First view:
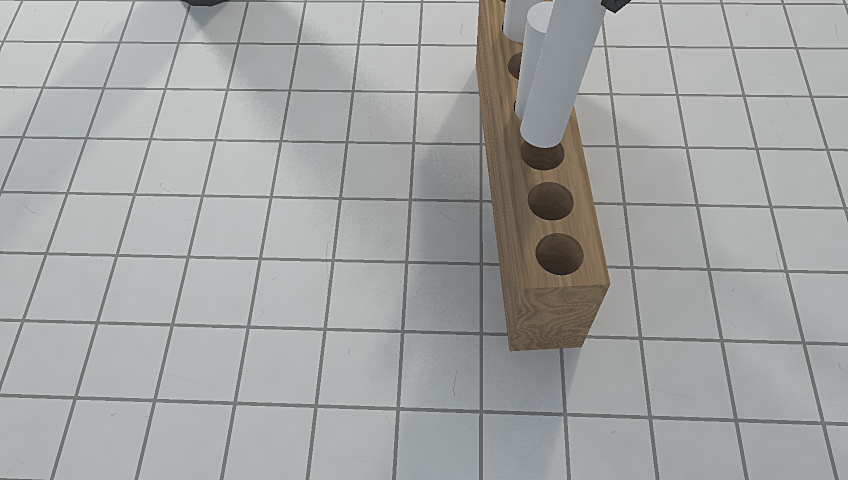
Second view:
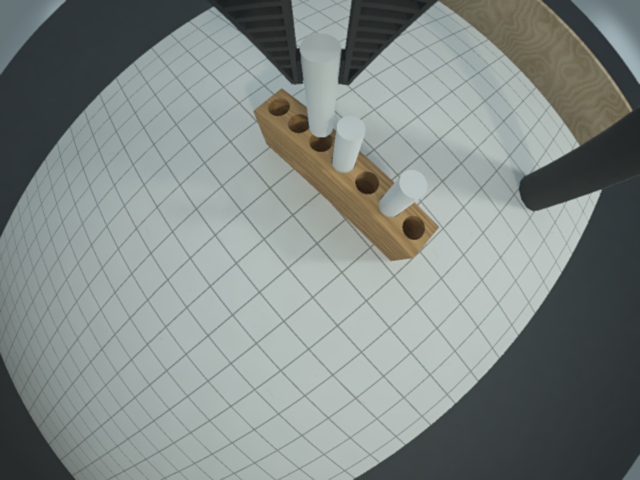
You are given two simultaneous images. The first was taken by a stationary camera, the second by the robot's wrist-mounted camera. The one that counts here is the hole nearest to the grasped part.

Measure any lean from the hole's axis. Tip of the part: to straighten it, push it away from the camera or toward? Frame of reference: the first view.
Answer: Away
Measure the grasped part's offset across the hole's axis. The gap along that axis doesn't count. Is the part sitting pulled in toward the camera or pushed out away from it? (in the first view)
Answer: Pulled in toward the camera, 4 mm.
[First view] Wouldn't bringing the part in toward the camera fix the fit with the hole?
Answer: No
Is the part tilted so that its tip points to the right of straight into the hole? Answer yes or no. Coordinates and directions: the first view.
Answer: no
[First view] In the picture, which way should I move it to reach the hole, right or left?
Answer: right
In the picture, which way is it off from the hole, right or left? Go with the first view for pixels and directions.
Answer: left
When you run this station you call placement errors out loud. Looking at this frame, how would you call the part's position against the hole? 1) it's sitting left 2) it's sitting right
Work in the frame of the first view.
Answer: 1
